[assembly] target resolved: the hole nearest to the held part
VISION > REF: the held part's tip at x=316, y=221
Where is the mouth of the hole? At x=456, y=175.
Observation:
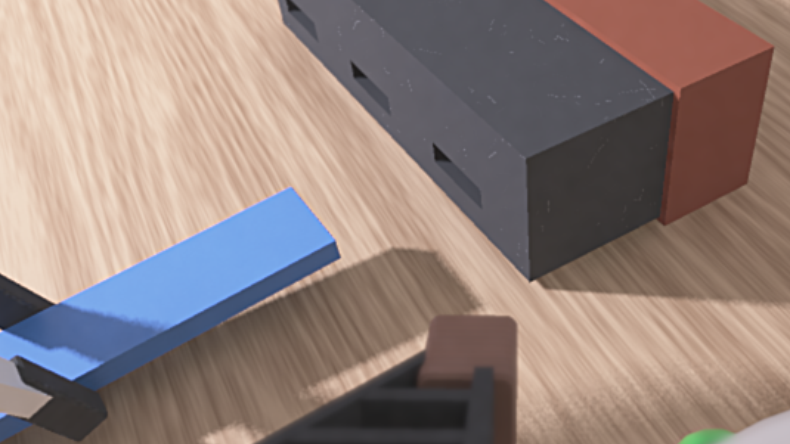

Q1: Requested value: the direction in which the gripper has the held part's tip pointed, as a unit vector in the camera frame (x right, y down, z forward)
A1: [0.82, -0.48, 0.31]
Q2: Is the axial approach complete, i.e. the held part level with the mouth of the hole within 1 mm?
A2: no
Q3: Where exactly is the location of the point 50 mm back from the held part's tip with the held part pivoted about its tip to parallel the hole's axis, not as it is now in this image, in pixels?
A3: x=86, y=321
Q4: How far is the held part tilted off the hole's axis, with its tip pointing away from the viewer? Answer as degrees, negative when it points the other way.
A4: -1
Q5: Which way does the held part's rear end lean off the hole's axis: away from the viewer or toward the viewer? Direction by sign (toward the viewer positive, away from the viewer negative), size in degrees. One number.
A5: -1
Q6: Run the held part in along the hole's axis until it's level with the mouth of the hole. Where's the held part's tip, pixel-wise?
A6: x=450, y=162
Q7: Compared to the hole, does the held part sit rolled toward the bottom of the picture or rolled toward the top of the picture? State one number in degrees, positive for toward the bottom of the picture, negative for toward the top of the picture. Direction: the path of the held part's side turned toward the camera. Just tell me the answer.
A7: +1
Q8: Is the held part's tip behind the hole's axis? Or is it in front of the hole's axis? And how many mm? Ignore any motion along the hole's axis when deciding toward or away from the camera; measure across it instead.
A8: behind, 0.4 mm
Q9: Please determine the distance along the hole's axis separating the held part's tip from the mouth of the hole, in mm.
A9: 34.0 mm
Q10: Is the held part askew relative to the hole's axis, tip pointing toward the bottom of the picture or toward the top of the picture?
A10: up
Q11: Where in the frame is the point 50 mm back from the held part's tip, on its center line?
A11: x=95, y=336
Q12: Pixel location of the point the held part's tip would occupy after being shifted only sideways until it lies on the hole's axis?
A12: x=322, y=234
